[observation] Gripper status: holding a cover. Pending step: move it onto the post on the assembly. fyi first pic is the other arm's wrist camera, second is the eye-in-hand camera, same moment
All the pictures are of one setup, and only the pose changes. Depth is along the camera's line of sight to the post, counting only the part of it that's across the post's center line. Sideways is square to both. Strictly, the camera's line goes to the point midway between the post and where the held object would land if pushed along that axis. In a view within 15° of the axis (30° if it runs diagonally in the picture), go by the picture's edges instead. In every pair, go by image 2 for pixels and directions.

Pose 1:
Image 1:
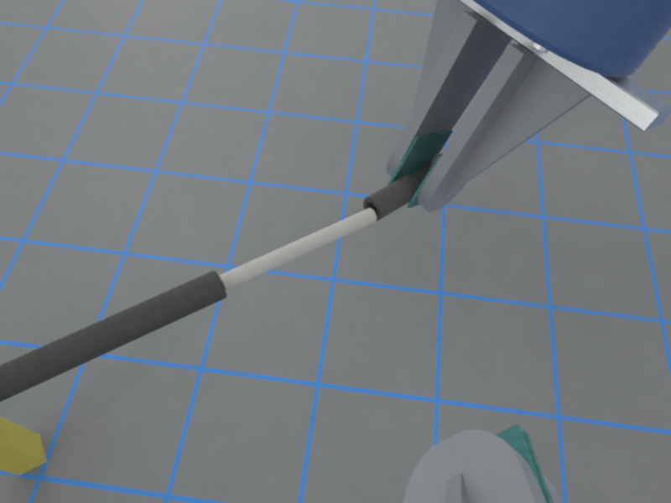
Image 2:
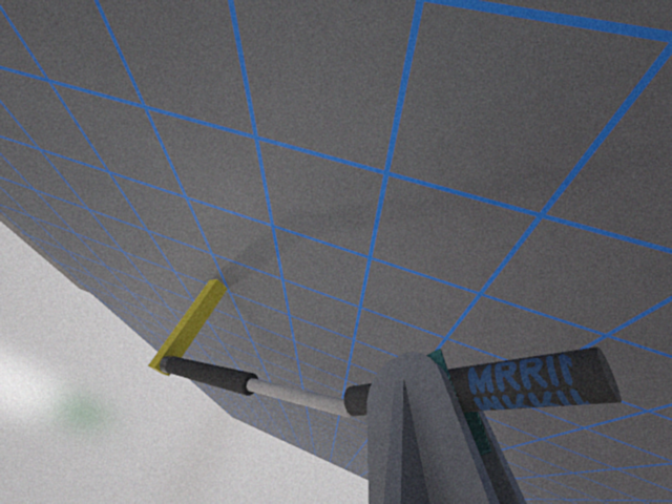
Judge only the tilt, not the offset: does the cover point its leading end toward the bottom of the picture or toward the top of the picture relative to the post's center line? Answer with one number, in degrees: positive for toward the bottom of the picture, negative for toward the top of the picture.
13
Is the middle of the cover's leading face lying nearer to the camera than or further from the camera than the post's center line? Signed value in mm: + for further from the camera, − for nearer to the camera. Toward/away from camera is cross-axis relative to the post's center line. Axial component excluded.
-2.6
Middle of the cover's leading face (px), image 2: [352, 400]
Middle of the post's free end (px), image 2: [352, 409]

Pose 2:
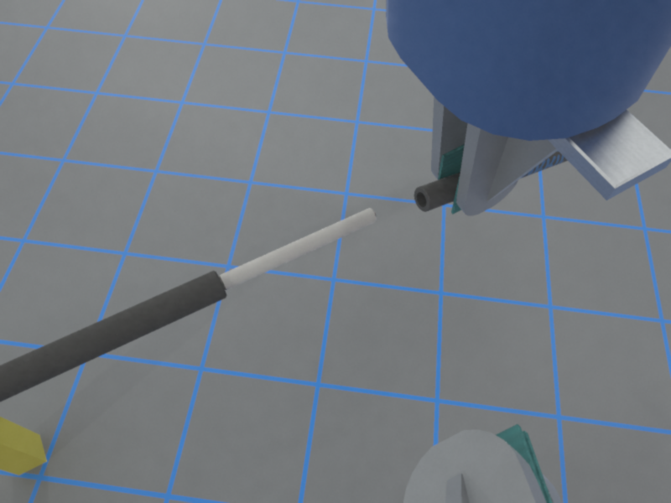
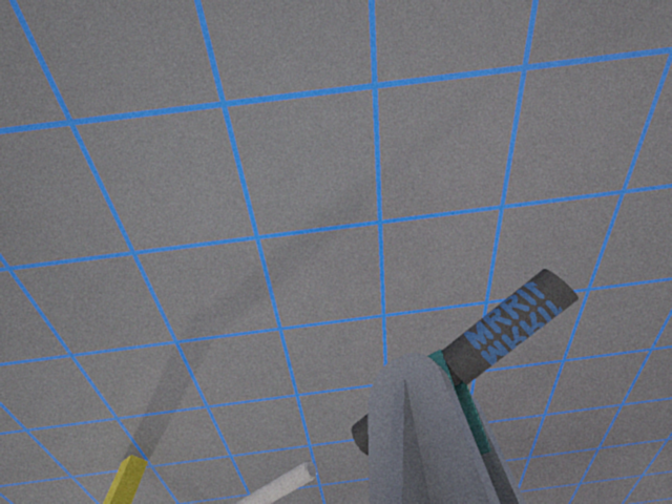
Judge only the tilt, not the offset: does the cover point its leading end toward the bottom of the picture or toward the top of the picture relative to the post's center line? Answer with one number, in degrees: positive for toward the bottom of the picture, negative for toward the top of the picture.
7
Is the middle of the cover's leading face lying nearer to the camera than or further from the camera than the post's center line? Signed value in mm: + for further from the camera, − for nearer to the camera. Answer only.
2.3
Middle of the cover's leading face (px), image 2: [361, 440]
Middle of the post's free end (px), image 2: [311, 469]

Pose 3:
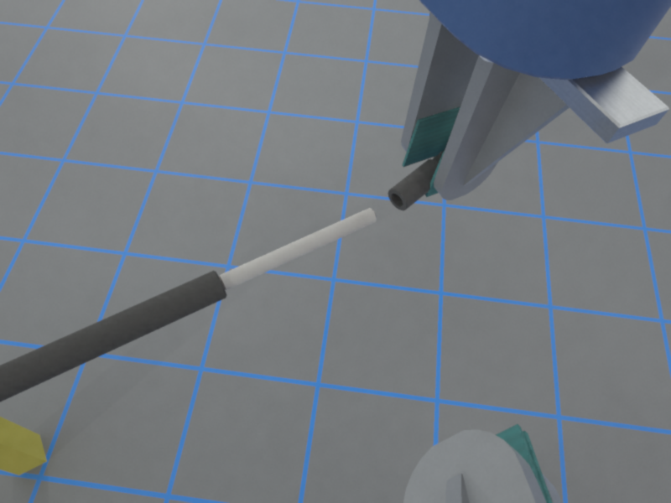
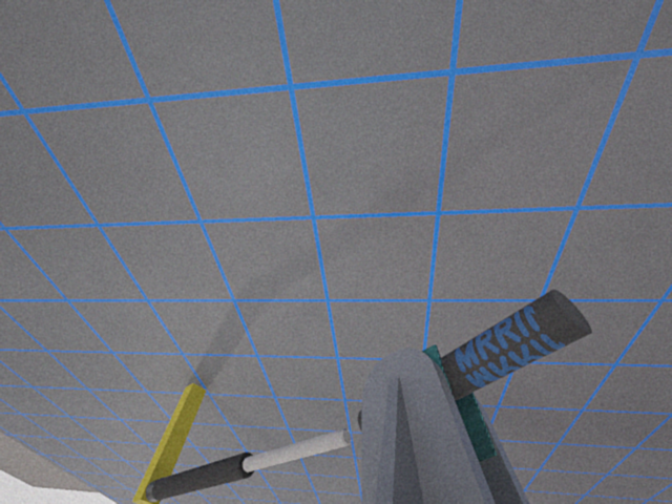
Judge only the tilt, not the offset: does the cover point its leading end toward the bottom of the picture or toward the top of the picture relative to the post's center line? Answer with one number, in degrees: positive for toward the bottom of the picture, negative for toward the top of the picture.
8
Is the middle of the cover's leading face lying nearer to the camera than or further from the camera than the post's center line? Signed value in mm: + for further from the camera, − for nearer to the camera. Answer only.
-1.2
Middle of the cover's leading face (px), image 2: [368, 423]
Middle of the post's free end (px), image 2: [347, 436]

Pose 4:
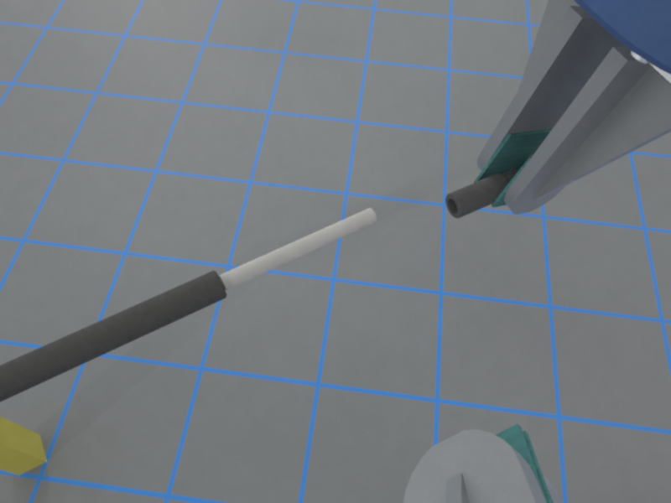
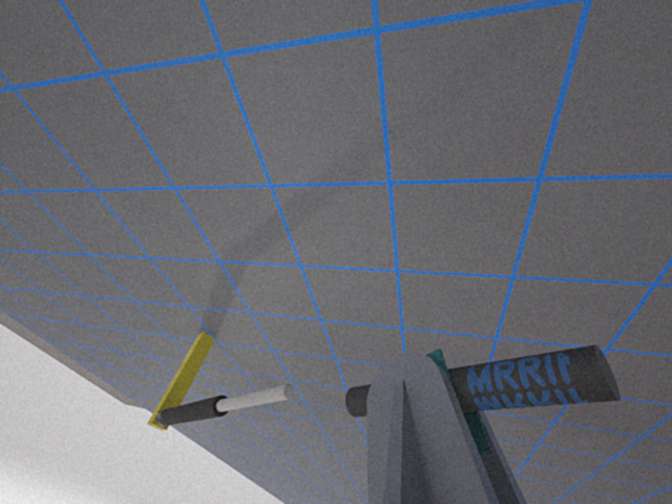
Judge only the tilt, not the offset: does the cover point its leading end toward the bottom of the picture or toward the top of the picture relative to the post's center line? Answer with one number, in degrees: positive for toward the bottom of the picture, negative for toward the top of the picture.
-1
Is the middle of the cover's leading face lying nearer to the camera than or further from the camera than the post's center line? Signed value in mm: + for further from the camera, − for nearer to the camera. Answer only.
8.6
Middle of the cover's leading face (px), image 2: [354, 401]
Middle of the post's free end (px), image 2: [288, 391]

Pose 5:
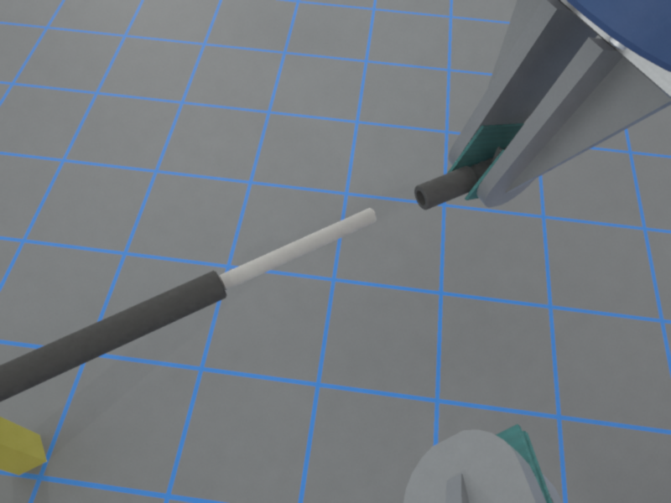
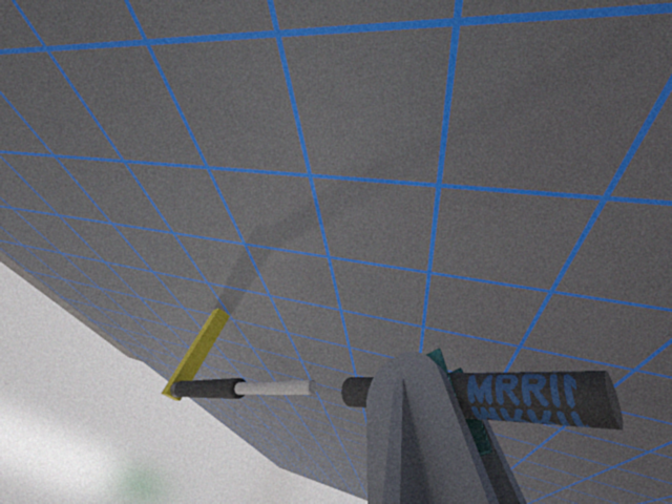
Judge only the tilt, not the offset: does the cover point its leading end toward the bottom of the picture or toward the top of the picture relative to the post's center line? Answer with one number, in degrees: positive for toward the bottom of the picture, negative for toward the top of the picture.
-1
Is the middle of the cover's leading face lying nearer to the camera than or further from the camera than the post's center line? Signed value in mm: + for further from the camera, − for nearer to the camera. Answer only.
1.7
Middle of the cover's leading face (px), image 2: [350, 391]
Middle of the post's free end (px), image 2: [312, 387]

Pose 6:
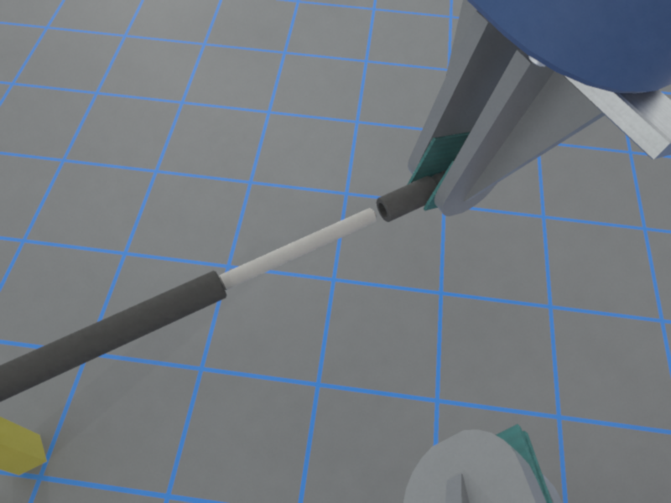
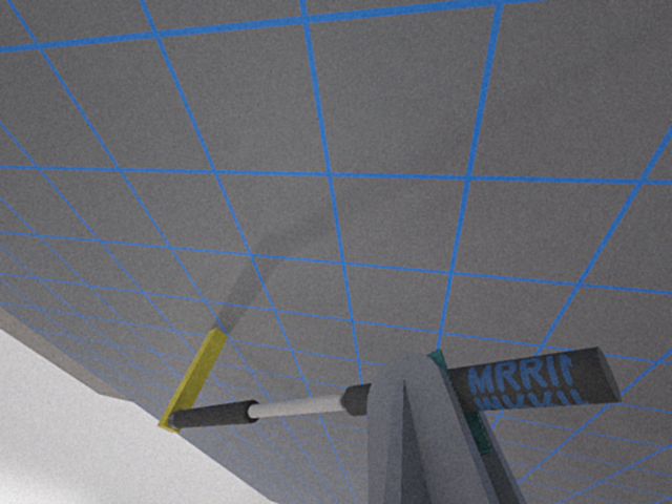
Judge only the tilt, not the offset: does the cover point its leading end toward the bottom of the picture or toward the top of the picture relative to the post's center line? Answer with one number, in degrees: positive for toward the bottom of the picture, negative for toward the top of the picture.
0
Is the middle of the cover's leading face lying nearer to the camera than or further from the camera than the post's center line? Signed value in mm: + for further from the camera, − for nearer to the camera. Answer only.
0.0
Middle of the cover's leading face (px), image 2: [352, 400]
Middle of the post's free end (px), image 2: [344, 401]
